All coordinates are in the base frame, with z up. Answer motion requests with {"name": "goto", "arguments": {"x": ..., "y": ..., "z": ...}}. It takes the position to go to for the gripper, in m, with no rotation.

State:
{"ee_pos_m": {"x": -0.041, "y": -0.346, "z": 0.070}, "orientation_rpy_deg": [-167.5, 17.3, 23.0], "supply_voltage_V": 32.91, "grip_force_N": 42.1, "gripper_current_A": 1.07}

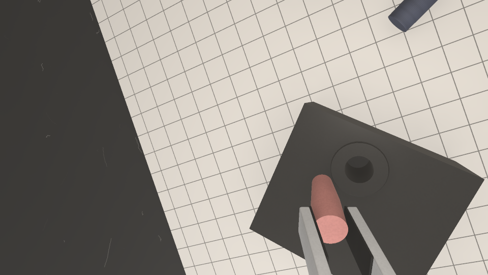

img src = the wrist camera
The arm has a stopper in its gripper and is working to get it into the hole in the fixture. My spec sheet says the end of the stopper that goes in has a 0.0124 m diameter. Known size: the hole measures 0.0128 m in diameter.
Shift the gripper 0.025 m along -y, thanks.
{"name": "goto", "arguments": {"x": -0.041, "y": -0.371, "z": 0.070}}

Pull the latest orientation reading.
[-167.5, 17.3, 23.0]
